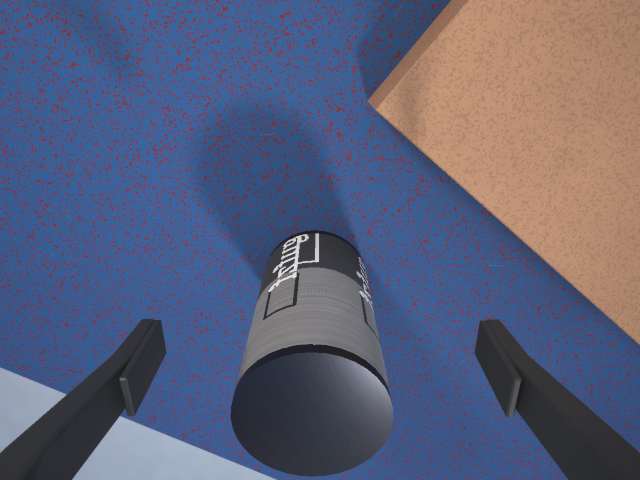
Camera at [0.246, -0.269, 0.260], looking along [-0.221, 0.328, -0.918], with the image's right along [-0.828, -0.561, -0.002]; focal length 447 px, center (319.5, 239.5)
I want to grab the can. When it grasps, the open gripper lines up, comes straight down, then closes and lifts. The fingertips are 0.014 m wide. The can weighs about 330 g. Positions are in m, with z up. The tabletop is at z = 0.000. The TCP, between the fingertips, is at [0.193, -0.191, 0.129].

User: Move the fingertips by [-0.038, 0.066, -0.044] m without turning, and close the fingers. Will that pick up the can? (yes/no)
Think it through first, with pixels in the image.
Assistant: Open fingertips: [201, 408] and [417, 408]
Their height above the table: 0.085 m
Way in: clear.
The fingers overlap it by 0.037 m from their tips.
They meet a corner or a slope.
That's too steep for friction to hold.
Answer: no

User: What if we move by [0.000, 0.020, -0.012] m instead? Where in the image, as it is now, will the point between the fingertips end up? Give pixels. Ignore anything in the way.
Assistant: [291, 353]

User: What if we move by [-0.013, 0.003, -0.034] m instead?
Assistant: [341, 309]

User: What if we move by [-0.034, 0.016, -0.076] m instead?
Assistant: [355, 303]

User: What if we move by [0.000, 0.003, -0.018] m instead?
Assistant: [316, 314]

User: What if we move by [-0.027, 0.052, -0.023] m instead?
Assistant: [305, 414]

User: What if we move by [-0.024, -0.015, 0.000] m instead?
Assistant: [402, 339]

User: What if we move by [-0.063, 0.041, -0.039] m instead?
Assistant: [379, 405]
